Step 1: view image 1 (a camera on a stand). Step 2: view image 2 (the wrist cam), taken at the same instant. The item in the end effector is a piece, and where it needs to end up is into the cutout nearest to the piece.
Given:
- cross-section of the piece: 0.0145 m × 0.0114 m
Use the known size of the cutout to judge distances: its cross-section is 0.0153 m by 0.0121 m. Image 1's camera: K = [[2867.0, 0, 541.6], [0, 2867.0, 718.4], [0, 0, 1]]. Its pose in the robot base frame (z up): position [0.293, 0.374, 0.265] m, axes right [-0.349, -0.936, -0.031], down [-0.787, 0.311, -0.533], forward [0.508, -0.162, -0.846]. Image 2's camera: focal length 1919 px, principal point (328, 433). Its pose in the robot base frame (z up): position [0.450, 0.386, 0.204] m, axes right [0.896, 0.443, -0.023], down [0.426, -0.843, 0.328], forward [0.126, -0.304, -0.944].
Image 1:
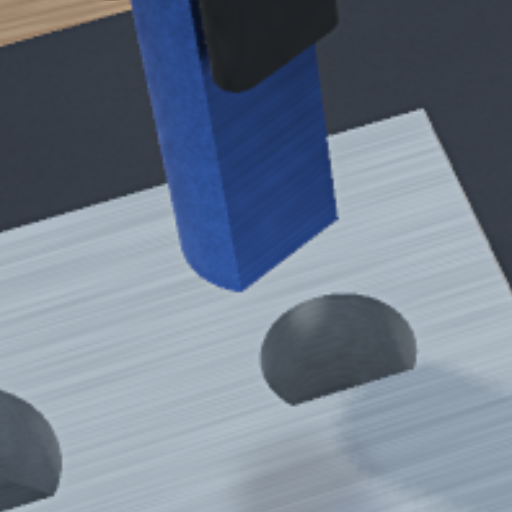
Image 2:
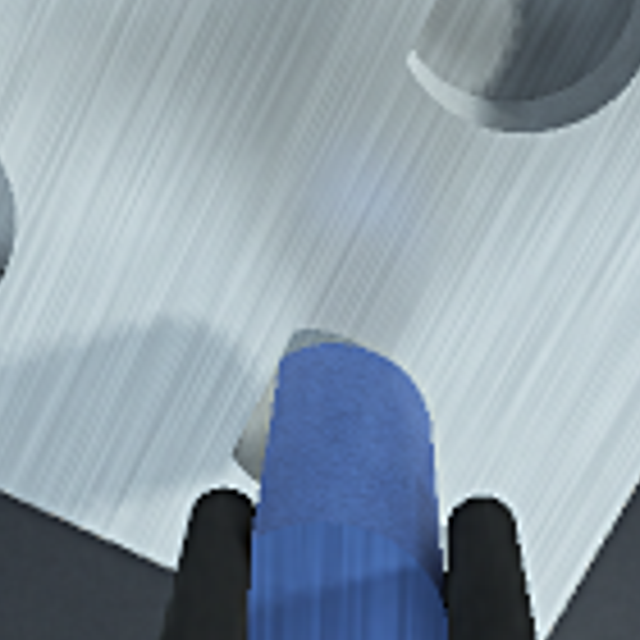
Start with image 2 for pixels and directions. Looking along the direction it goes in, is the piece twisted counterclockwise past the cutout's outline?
Yes.
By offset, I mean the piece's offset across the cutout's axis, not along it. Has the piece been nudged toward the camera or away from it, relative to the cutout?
Toward it
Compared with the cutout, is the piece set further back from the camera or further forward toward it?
Further forward
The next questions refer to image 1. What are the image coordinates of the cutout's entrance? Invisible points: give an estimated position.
(338, 353)
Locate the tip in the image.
(259, 231)
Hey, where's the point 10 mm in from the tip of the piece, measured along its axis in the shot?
(246, 154)
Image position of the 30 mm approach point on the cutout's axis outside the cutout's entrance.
(307, 135)
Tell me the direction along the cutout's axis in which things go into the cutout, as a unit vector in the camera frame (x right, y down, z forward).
[0.03, 0.53, 0.85]
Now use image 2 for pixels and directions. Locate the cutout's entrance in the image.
(310, 416)
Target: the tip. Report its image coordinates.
(334, 436)
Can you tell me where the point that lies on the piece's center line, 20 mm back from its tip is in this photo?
(328, 539)
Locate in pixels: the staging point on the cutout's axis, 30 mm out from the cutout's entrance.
(296, 552)
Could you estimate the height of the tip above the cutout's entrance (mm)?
20
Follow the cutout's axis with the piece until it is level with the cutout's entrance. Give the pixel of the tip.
(339, 358)
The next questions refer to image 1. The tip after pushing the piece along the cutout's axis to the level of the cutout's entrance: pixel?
(283, 371)
